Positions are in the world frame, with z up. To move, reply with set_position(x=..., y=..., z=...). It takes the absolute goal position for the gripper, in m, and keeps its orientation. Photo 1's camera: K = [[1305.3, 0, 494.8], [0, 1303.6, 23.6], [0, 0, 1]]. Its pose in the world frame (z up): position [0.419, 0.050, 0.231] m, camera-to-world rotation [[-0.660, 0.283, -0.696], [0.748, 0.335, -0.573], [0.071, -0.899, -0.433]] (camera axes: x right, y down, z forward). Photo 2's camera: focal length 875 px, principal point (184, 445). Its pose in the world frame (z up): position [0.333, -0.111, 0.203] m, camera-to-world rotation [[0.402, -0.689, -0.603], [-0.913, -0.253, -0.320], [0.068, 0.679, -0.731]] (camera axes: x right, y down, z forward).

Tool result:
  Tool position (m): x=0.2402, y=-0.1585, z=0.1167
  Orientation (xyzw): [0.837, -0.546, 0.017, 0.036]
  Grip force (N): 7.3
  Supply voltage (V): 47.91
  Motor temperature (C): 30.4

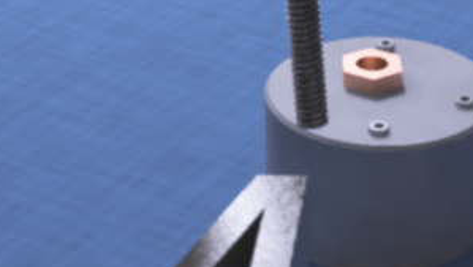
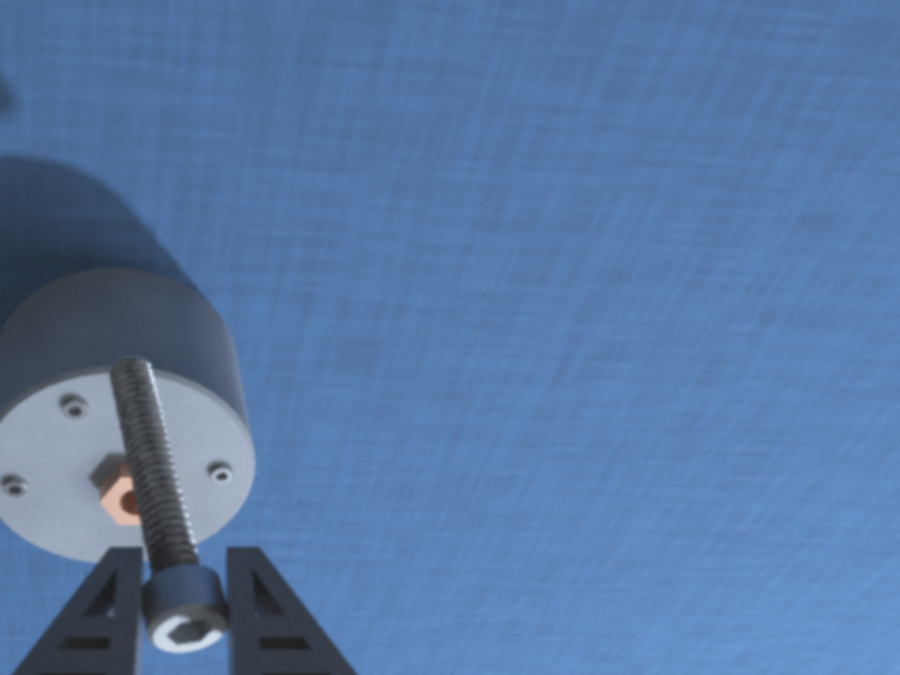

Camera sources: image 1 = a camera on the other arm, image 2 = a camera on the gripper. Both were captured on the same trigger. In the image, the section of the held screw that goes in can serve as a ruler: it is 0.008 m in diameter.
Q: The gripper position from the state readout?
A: x=0.2402, y=-0.1585, z=0.1167

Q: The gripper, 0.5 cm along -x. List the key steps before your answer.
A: Now at x=0.2402, y=-0.1585, z=0.1167
Move by x=-0.0050, y=0.0000, z=0.0000
x: 0.2402 - 0.0050 = 0.2352
y: -0.1585 + 0.0000 = -0.1585
z: 0.1167 + 0.0000 = 0.1167
Final answer: set_position(x=0.2352, y=-0.1585, z=0.1167)

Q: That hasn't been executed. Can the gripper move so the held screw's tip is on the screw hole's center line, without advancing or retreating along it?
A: set_position(x=0.2055, y=-0.1745, z=0.1167)
